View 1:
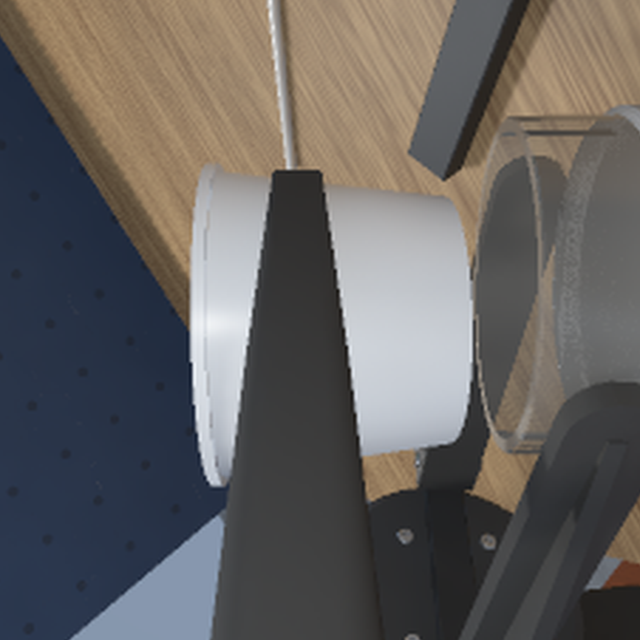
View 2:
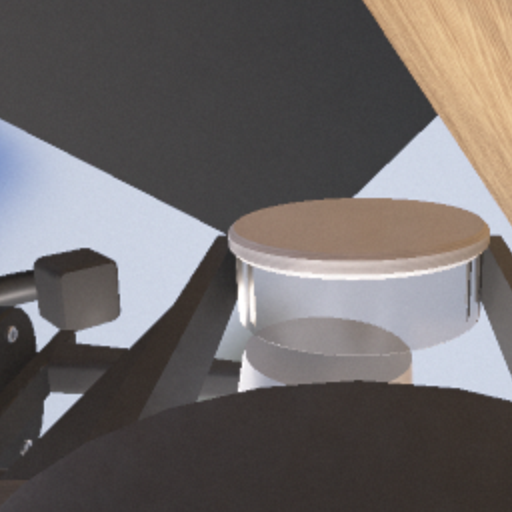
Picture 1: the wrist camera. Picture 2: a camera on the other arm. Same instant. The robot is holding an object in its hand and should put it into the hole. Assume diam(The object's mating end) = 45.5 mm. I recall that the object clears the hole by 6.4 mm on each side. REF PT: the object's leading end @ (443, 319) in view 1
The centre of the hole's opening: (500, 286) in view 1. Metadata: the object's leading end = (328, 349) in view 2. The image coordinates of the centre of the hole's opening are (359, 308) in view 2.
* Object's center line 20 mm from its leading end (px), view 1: (336, 321)
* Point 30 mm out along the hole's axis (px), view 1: (345, 286)
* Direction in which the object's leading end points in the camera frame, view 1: [1.00, -0.02, 0.00]
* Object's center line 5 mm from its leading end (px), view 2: (327, 366)
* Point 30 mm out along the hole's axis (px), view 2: (360, 408)
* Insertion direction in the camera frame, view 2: [-0.02, -0.96, -0.29]
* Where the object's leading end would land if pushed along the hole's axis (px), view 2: (327, 309)
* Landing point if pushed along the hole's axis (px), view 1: (506, 319)
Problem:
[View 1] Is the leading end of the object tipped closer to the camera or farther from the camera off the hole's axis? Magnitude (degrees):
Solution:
5° farther
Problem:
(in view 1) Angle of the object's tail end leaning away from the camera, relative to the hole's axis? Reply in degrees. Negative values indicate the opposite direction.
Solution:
-5
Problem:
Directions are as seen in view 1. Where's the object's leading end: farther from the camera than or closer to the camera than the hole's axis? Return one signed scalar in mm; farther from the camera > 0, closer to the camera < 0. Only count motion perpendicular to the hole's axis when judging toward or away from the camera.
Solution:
-6
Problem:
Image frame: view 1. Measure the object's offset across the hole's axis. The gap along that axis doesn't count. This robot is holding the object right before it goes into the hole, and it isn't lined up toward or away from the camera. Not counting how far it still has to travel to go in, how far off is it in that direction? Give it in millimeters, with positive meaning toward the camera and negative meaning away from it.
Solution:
+6 mm
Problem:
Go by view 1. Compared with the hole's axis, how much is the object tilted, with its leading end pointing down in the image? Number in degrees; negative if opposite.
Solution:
-1
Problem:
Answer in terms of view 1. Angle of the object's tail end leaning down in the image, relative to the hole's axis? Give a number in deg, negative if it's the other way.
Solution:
+1
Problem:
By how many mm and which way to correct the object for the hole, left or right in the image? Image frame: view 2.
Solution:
9 mm right
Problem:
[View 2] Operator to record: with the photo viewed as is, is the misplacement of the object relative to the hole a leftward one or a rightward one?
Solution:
Leftward
